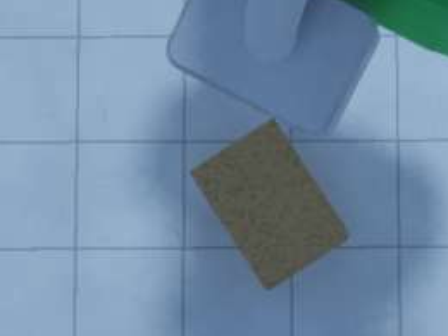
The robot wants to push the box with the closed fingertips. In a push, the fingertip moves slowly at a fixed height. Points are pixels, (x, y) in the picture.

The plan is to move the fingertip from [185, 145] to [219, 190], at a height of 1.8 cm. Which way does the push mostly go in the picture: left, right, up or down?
down

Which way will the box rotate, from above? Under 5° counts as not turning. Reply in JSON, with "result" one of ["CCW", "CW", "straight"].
{"result": "CCW"}
